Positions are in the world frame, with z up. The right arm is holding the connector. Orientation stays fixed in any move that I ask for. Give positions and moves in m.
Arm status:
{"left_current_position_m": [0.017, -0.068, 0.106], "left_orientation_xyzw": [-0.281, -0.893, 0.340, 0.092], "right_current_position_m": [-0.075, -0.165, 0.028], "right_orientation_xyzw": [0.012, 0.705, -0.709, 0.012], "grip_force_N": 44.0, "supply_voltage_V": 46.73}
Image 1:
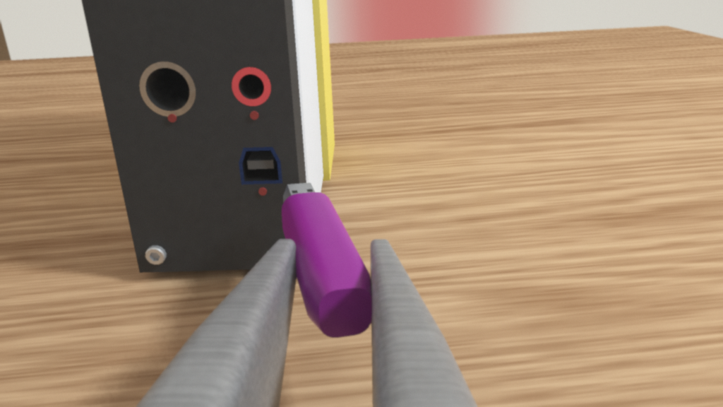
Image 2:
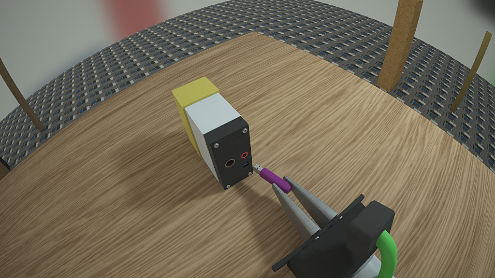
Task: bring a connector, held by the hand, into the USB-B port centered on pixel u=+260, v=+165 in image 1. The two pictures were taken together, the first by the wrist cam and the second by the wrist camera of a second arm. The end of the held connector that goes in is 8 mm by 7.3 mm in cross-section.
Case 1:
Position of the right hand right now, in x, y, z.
[-0.075, -0.165, 0.028]
